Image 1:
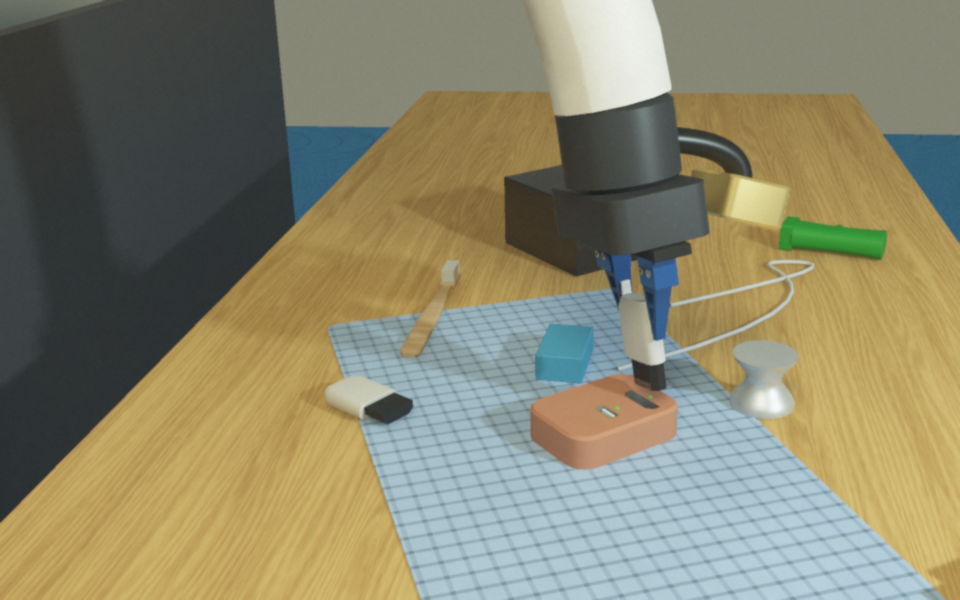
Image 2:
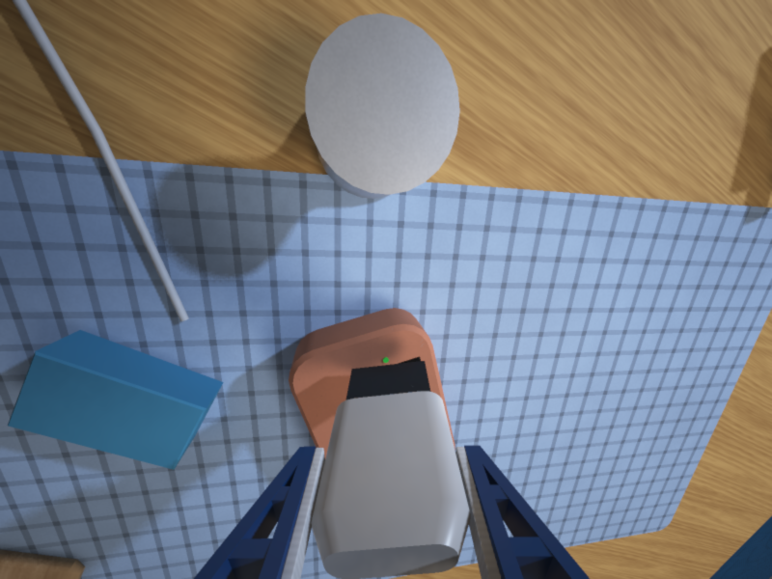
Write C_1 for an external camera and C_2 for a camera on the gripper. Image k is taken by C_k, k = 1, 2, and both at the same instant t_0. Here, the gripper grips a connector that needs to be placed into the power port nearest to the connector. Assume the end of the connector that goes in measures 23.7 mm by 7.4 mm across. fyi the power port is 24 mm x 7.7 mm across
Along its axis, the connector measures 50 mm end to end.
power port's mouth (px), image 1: [640, 400]
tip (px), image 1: [648, 385]
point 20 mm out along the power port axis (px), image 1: [641, 367]
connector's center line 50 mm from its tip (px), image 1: [636, 297]
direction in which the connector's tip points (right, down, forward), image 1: [0.16, 0.95, 0.25]
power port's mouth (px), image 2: [390, 375]
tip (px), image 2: [389, 373]
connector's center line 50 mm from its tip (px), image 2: [390, 560]
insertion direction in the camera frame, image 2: [-0.17, -0.30, 0.94]
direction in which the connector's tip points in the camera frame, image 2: [0.00, -0.39, 0.92]
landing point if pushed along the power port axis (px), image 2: [386, 362]
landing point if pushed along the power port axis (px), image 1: [648, 397]

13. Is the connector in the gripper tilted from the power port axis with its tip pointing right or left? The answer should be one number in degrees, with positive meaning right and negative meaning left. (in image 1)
9

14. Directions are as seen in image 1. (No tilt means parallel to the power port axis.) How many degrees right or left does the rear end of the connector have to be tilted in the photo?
9° right.

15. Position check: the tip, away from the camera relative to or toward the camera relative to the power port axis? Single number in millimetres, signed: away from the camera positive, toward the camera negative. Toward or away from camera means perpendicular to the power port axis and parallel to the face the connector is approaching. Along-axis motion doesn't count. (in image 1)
3.8

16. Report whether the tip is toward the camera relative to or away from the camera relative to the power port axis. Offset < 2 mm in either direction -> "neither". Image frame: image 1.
away

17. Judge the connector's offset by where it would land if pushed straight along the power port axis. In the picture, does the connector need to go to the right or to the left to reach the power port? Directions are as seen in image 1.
It needs to go to the left.

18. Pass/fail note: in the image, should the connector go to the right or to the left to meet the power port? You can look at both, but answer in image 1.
To the left

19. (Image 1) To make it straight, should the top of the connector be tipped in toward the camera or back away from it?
It should be tipped 6 degrees in toward the camera.

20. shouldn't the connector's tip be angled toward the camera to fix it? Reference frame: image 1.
no

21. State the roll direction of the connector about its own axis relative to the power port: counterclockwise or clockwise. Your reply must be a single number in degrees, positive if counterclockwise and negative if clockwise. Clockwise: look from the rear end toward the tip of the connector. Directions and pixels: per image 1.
-6

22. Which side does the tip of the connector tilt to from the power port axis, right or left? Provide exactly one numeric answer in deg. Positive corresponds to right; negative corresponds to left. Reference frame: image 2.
11

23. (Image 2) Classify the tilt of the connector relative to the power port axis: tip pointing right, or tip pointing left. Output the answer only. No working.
right
